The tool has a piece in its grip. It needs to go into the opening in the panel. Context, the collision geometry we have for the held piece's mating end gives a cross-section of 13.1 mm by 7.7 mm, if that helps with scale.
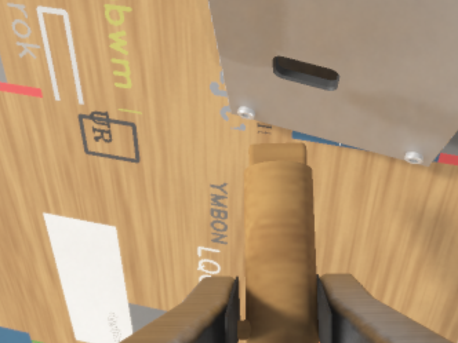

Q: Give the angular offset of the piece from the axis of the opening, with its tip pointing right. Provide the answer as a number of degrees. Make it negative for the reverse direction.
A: -17

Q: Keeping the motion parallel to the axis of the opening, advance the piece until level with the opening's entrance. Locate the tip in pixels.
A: (299, 78)

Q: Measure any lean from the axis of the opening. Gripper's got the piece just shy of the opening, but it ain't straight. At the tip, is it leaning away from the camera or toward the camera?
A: Away

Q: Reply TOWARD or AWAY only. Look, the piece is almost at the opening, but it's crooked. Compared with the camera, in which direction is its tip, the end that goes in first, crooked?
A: AWAY

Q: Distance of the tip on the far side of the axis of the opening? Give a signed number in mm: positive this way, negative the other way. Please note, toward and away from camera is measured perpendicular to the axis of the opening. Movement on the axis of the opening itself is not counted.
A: +3.0

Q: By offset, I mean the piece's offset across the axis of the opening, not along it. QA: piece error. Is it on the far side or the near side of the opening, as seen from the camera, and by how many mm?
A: Far side, 3.0 mm

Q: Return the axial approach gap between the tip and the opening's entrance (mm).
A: 18.3

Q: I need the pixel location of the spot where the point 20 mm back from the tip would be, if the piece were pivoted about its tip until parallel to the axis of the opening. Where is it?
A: (252, 230)

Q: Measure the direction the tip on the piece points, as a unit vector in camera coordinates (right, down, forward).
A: [-0.02, -0.98, 0.20]

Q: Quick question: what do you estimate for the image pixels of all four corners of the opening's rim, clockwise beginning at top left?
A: (275, 55), (338, 72), (334, 91), (275, 75)

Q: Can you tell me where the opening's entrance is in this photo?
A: (305, 74)

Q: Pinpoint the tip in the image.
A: (277, 149)

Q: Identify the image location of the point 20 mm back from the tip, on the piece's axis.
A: (279, 233)

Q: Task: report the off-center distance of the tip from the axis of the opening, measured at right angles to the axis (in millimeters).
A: 3.2
